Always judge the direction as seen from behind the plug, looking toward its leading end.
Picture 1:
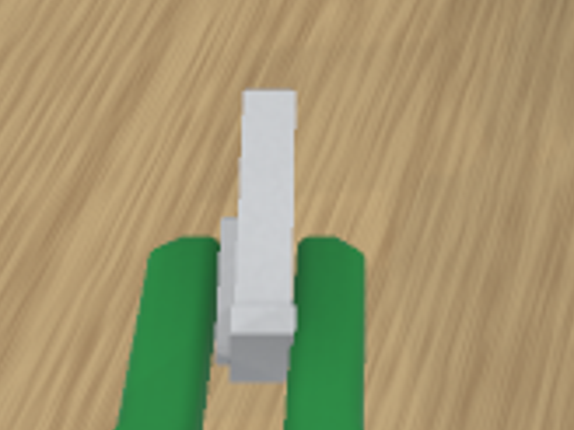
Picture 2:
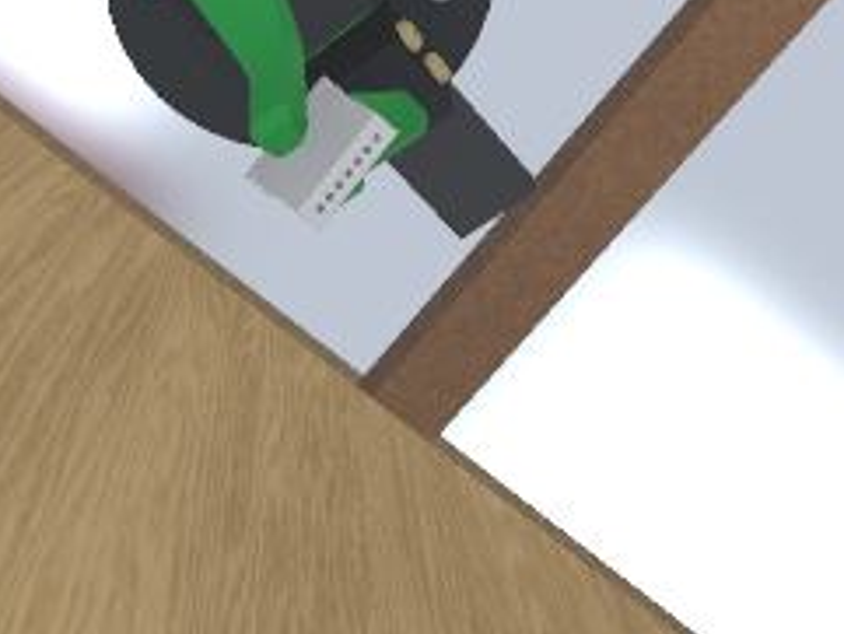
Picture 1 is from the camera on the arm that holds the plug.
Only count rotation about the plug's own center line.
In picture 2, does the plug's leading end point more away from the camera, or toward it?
Toward

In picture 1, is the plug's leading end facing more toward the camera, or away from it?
Away

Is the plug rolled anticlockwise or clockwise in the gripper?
Clockwise
